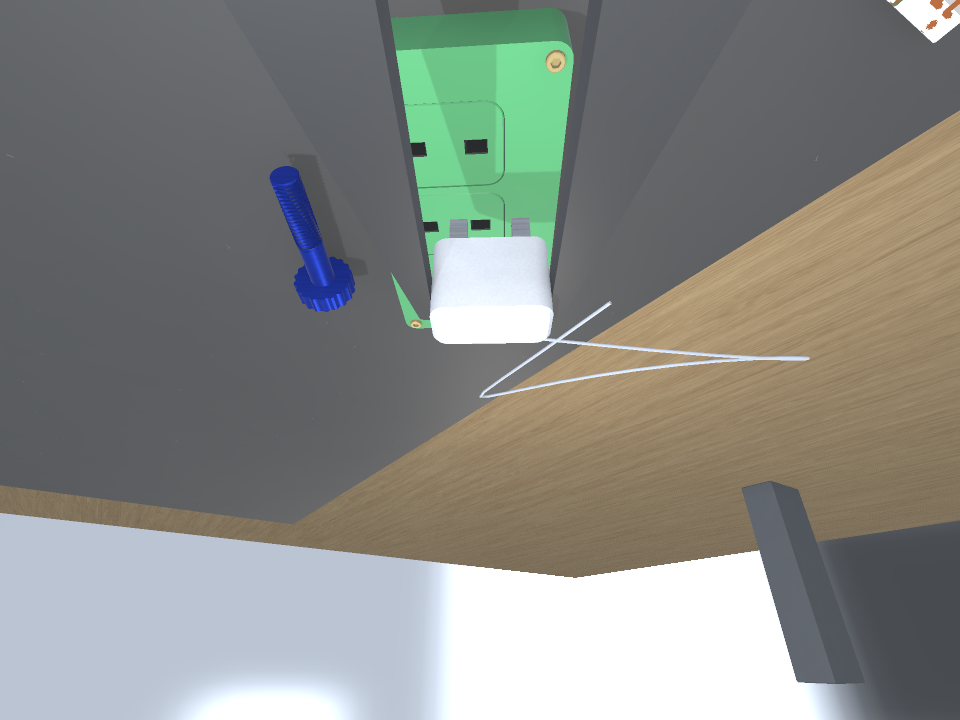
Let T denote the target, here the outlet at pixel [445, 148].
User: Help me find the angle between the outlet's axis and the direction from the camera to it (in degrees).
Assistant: 36
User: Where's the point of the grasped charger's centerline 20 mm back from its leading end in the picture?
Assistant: [490, 263]
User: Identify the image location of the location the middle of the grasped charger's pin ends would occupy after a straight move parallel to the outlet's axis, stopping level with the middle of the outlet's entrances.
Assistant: [488, 184]
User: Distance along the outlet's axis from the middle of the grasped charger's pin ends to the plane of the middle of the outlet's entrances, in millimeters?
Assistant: 20.3 mm
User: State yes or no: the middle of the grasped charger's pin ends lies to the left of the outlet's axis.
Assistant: No
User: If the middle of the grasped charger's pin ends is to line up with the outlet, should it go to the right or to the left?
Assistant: Left
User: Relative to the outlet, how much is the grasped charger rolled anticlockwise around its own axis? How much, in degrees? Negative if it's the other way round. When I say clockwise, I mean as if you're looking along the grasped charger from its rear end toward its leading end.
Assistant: -1
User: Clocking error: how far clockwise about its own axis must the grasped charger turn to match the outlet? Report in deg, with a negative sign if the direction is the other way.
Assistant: -1
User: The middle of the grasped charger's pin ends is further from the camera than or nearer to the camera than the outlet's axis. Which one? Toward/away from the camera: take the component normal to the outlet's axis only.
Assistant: Further
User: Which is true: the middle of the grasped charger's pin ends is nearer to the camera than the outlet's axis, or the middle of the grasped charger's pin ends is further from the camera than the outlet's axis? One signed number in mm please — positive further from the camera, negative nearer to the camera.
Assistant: 15.2
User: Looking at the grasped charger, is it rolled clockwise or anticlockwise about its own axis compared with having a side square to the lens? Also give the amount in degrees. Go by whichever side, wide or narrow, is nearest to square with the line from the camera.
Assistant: 0°
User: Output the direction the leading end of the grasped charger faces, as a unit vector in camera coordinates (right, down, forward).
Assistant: [0.01, -0.85, 0.53]
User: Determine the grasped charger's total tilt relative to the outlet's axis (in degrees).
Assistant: 0
